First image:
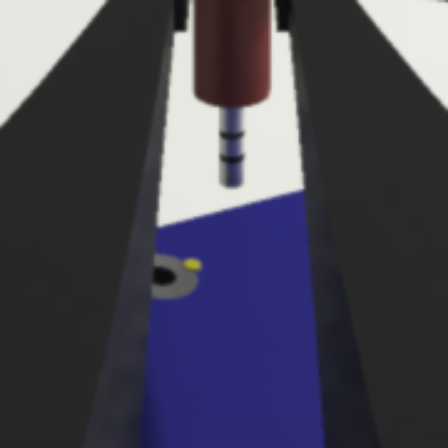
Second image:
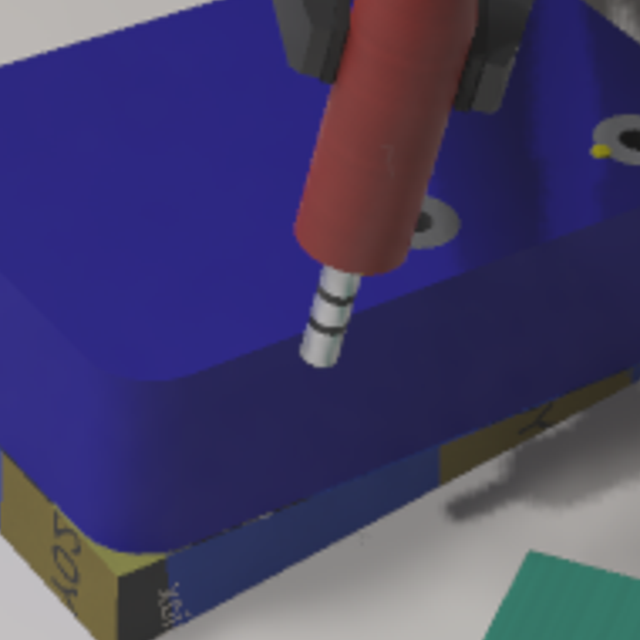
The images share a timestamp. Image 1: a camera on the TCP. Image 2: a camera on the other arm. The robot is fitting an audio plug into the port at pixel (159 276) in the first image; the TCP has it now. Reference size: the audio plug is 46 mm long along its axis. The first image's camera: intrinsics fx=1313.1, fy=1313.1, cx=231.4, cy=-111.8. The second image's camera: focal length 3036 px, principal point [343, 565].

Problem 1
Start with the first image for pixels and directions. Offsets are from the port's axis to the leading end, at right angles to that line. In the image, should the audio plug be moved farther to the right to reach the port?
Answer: No

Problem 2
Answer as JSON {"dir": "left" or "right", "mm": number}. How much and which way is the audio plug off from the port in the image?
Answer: {"dir": "right", "mm": 7.3}

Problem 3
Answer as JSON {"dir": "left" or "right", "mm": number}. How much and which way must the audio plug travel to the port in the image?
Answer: {"dir": "left", "mm": 7.3}

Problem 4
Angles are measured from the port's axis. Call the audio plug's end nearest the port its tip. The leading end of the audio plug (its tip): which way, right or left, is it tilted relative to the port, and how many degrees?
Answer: Right, 8.4°

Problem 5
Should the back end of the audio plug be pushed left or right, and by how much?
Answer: Right, 8.4°

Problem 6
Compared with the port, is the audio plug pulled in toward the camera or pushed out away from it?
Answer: Pushed out

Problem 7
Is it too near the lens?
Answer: No
